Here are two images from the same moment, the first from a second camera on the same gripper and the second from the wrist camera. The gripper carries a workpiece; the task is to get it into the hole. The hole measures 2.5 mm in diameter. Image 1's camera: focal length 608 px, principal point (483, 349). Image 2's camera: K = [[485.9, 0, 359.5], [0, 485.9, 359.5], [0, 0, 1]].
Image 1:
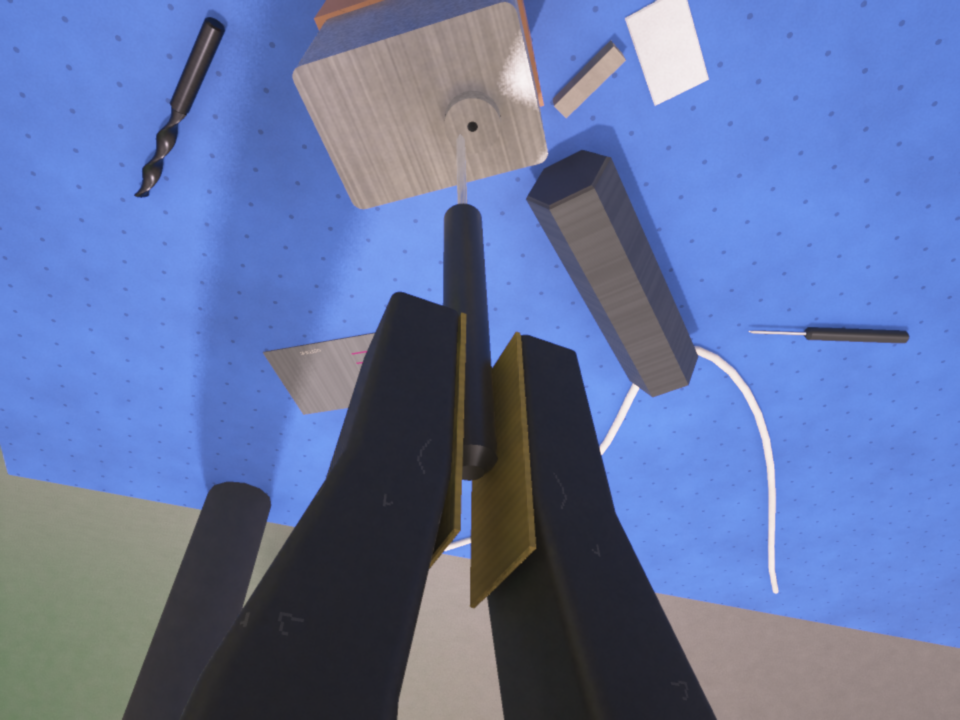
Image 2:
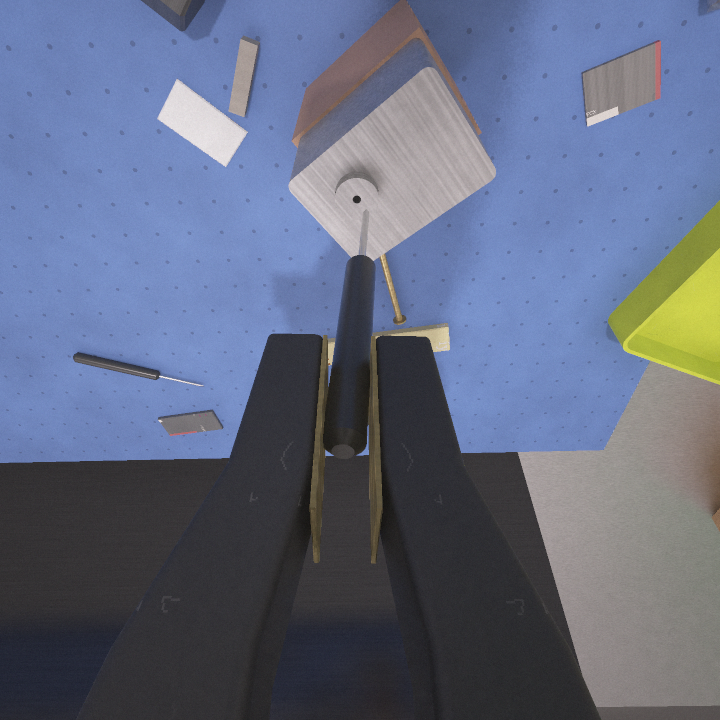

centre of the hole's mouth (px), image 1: (472, 126)
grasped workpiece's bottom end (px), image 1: (460, 134)
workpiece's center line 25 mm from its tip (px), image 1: (462, 196)
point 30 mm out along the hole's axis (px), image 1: (471, 191)
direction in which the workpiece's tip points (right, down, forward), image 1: [-0.04, -0.73, 0.69]
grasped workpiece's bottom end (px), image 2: (366, 209)
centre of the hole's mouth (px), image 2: (356, 199)
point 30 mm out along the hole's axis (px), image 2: (356, 252)
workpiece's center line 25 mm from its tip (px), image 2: (362, 252)
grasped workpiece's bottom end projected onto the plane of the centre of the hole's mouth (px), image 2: (366, 199)
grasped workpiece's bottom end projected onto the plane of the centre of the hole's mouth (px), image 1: (461, 122)
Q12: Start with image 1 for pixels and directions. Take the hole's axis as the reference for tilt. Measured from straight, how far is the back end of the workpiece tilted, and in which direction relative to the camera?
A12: 3°, away from the camera
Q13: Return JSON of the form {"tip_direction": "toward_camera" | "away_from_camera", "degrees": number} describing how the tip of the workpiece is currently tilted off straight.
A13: {"tip_direction": "toward_camera", "degrees": 3}
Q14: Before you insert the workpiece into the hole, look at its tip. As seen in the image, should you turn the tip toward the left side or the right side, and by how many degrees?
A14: The right side, 2 degrees
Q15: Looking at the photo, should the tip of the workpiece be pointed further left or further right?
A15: It should be pointed further right.
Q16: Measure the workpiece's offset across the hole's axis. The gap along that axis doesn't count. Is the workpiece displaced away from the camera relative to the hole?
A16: No
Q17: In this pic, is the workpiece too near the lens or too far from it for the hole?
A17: Too near
